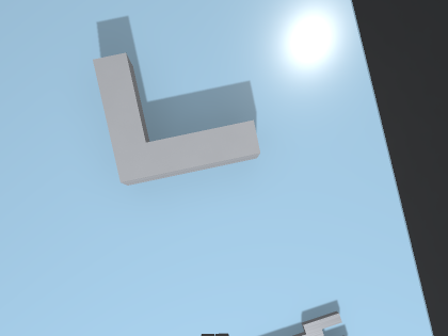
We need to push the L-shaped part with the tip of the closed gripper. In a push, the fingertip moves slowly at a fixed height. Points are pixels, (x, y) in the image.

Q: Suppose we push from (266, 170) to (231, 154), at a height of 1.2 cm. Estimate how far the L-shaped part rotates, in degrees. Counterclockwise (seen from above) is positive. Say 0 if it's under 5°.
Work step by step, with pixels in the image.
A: In the image, it goes mostly left.
The center of mass is at (163, 135).
The push's line passes above the center of mass.
Pushing left, above the center of mass, turns it counterclockwise.
Answer: 10
